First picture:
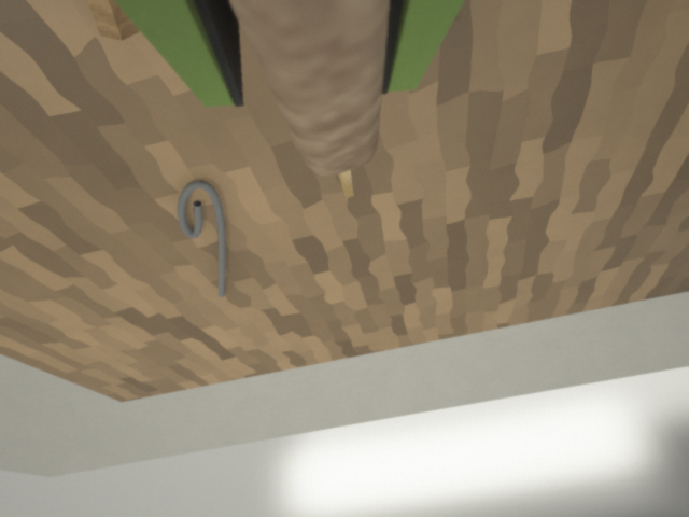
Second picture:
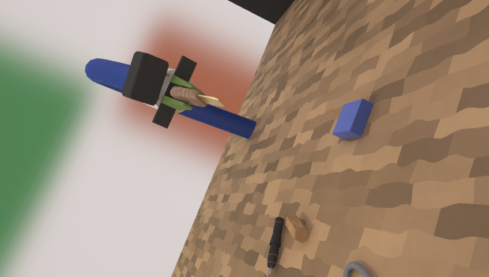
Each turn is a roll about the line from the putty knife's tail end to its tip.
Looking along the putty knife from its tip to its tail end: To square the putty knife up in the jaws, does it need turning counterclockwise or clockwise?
Counterclockwise
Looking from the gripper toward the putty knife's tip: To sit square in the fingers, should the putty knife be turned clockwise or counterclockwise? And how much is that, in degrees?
12° clockwise
